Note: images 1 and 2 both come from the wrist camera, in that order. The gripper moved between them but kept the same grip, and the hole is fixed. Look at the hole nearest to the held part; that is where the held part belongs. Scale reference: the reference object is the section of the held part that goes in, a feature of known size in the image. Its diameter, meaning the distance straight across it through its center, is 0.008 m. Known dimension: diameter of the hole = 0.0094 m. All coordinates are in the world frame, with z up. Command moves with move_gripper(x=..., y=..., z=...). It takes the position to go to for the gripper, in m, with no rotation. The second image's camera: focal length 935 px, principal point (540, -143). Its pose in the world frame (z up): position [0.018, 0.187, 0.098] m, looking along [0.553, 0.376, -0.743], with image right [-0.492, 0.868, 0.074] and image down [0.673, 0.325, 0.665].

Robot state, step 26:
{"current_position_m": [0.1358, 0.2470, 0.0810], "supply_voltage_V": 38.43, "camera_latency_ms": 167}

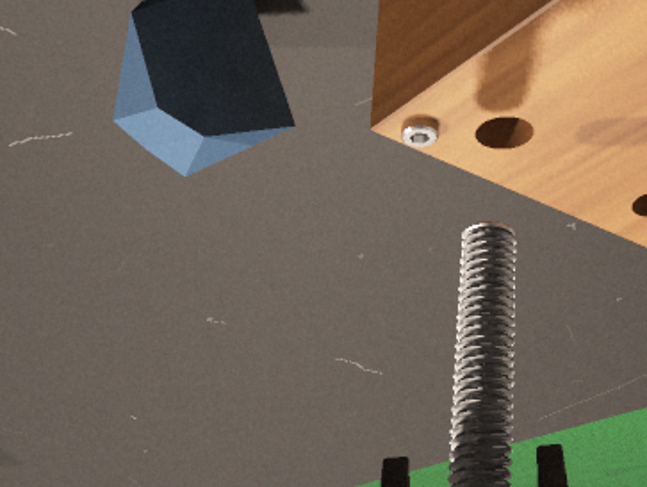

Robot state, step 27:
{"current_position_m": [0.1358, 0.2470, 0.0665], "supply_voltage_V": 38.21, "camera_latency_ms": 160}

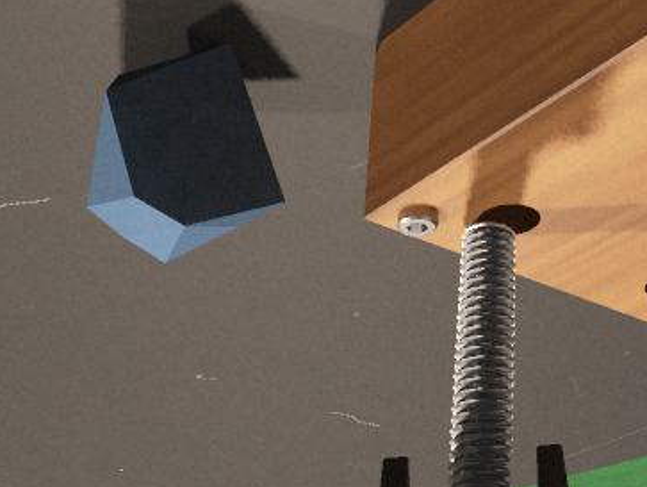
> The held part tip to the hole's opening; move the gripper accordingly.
move_gripper(x=0.1335, y=0.2491, z=0.0652)

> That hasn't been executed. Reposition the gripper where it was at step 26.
move_gripper(x=0.1358, y=0.2470, z=0.0810)

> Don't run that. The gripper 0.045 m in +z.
move_gripper(x=0.1358, y=0.2470, z=0.1115)
